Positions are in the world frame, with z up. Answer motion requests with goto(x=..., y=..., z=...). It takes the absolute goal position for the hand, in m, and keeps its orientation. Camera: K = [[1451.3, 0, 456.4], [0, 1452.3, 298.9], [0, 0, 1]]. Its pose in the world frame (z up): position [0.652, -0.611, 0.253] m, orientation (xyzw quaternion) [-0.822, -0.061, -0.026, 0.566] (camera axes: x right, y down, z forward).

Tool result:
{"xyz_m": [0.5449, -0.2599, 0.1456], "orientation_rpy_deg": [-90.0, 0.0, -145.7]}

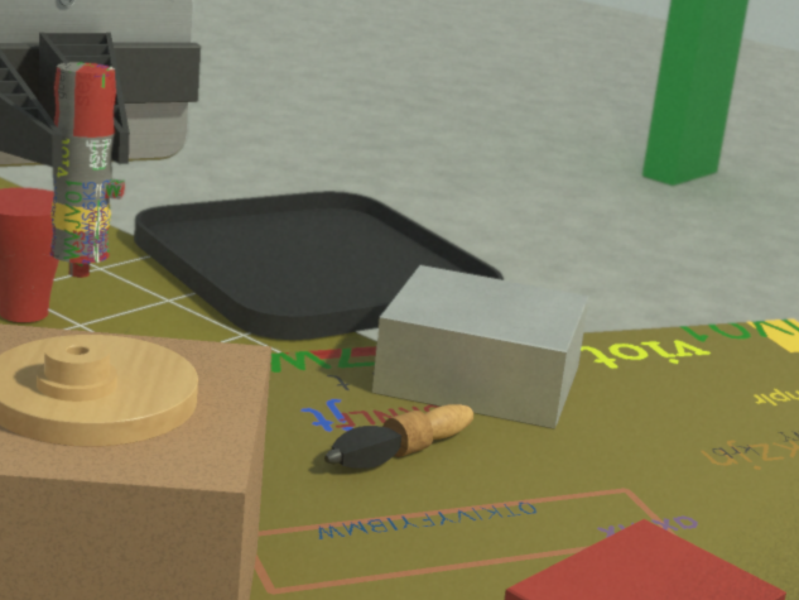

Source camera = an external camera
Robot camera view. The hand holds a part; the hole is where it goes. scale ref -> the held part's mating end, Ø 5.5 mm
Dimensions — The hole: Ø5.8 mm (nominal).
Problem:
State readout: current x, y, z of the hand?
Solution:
[0.5449, -0.2599, 0.1456]
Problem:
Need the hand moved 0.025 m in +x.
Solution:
goto(x=0.5699, y=-0.2599, z=0.1456)
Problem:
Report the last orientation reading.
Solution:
[-90.0, 0.0, -145.7]
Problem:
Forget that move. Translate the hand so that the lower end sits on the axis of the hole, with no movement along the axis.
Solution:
goto(x=0.5458, y=-0.2629, z=0.1456)
